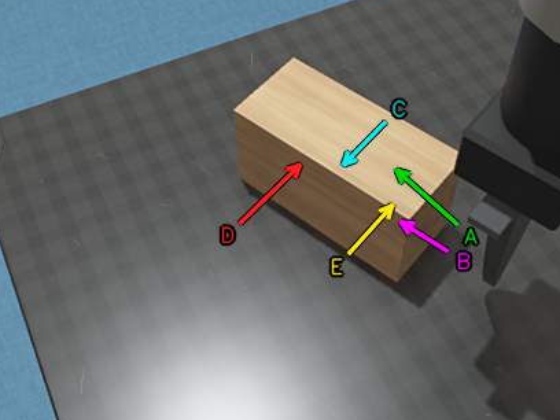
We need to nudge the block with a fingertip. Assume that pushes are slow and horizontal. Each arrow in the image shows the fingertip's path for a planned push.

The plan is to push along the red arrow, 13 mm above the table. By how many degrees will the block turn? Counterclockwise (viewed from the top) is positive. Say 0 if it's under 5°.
-29
